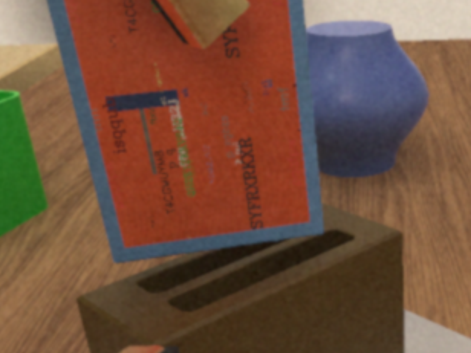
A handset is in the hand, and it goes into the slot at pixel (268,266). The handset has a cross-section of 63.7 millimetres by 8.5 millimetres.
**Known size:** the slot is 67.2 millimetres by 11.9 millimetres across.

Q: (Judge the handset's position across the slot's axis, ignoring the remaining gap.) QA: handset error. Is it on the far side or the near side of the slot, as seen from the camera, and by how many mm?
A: Far side, 5.2 mm

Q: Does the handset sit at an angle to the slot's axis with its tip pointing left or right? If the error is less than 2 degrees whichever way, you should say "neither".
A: neither

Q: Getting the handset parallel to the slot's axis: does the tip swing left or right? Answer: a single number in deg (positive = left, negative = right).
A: 1
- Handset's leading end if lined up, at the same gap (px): (265, 245)
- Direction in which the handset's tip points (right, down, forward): [0.04, 0.85, 0.53]

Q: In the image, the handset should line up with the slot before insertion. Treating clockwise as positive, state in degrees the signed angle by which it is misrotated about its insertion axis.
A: +33°
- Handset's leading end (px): (220, 243)

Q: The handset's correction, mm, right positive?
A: 13.4 mm

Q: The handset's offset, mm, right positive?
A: -13.4 mm
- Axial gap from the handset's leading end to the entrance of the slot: 7.1 mm

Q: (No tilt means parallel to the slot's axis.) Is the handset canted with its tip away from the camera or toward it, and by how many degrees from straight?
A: Tip away from the camera, 2°
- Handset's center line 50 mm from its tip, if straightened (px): (197, 79)
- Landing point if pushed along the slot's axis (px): (223, 263)
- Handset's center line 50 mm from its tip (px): (193, 81)
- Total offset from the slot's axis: 14.3 mm
